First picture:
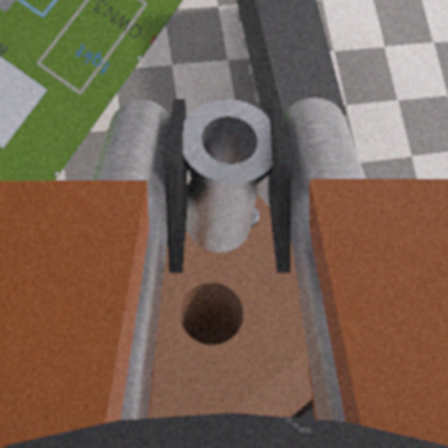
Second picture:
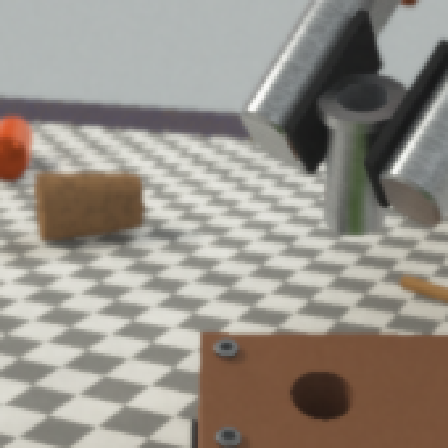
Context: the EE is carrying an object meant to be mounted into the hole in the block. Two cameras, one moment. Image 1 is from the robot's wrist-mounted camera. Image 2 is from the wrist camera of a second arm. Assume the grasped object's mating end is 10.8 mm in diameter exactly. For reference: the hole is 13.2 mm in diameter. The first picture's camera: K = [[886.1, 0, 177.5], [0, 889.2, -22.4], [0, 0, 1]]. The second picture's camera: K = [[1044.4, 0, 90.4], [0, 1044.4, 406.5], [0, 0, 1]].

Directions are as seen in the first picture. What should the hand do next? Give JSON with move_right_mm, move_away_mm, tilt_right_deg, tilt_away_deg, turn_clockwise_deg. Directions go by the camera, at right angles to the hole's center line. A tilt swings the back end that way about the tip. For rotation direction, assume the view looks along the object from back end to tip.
{"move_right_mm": -1.9, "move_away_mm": 4.2, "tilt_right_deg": -5, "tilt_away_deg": 0, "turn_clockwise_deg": 0}

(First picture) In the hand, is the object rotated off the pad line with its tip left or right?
left
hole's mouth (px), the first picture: (211, 313)
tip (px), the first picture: (218, 221)
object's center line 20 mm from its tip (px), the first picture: (227, 154)
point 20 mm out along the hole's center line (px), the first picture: (209, 267)
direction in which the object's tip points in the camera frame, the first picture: [-0.04, 0.70, 0.71]
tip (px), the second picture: (354, 216)
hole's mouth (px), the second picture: (322, 395)
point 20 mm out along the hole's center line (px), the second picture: (334, 329)
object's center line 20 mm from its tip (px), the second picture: (361, 118)
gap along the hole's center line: 44.4 mm
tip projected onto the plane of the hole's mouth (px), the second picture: (325, 378)
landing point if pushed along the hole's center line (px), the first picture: (221, 333)

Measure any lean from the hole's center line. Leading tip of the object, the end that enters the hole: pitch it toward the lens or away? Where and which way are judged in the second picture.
Away

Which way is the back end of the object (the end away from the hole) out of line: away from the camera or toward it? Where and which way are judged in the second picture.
Away from the camera
